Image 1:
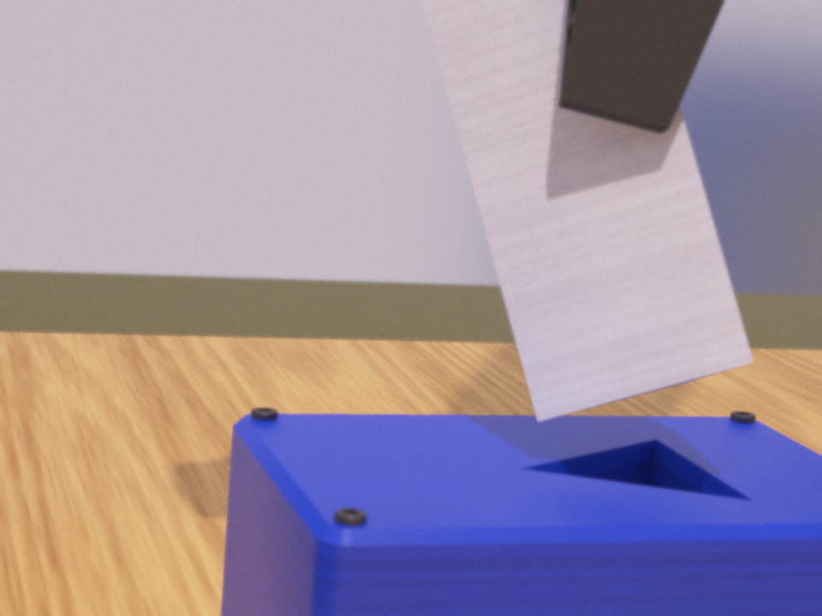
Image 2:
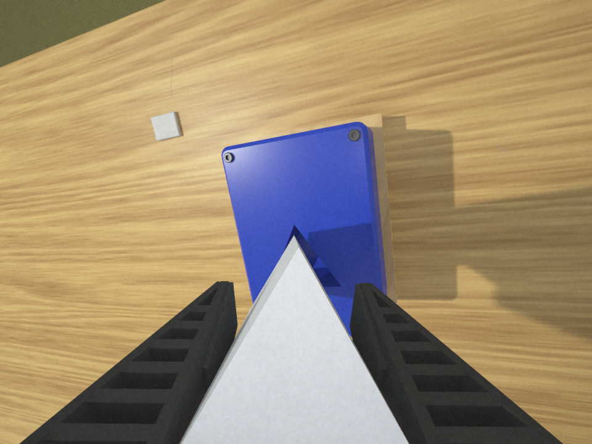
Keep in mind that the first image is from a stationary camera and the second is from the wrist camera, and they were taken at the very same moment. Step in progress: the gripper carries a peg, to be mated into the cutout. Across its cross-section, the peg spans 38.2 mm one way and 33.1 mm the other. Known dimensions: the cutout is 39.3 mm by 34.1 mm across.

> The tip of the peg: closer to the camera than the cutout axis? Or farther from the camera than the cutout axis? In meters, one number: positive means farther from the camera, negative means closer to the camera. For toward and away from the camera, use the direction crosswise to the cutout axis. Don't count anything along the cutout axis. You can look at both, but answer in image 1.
0.0008
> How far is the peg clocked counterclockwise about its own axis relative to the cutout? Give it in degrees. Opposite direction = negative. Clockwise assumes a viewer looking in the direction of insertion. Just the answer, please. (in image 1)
-8
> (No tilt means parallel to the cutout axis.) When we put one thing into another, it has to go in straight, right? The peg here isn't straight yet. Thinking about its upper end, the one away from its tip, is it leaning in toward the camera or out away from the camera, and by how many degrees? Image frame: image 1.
Out away from the camera, 13 degrees.
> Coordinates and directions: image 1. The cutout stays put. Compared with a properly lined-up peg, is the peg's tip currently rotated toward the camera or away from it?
The tip is rotated 13° toward the camera.
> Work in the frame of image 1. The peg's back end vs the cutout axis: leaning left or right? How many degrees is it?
22° left
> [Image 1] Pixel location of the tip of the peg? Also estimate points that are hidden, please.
(659, 388)
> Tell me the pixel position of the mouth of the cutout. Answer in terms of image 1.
(642, 468)
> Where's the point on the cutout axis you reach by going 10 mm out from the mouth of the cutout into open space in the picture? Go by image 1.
(648, 412)
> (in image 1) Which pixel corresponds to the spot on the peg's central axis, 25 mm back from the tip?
(620, 249)
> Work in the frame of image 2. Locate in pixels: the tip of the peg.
(293, 282)
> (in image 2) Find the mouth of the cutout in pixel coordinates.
(301, 266)
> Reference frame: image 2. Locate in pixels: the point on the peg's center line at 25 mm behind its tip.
(293, 294)
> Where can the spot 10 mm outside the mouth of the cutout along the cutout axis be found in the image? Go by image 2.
(295, 275)
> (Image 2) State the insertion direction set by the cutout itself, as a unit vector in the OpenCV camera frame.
[0.30, -0.27, 0.91]
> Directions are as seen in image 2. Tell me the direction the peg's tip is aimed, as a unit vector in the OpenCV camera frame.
[-0.01, 0.02, 1.00]
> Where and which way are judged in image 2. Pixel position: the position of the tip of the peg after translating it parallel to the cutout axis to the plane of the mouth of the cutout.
(301, 269)
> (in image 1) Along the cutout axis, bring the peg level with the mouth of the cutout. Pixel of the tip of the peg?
(650, 468)
